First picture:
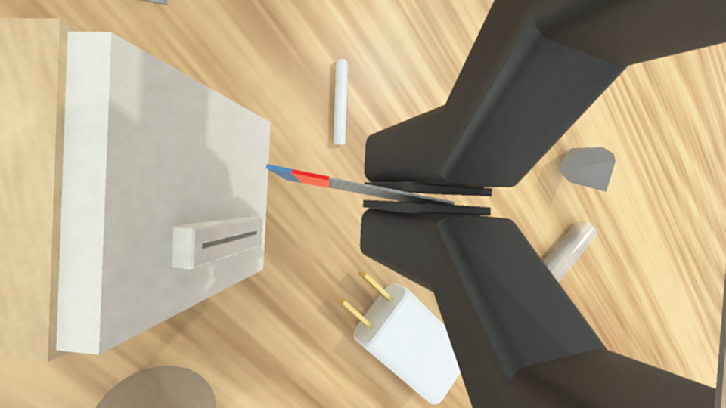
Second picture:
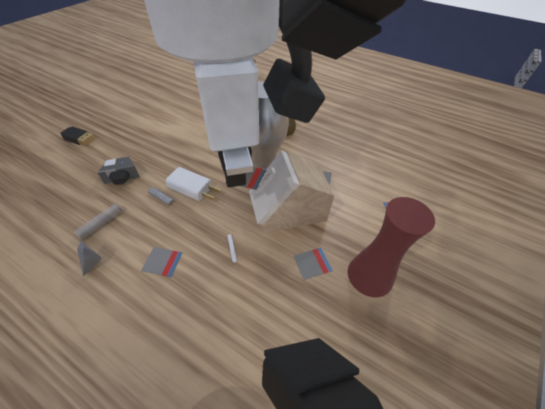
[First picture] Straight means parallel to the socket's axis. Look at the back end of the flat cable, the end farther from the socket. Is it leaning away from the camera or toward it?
Away
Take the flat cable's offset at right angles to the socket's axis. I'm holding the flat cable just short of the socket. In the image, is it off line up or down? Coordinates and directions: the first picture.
up
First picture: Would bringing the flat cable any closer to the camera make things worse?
Yes
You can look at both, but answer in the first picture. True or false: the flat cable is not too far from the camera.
True
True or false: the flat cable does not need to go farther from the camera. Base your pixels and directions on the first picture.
False
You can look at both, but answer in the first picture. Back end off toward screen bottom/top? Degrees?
Toward screen bottom, 7°
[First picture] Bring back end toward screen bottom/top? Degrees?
Toward screen top, 7°
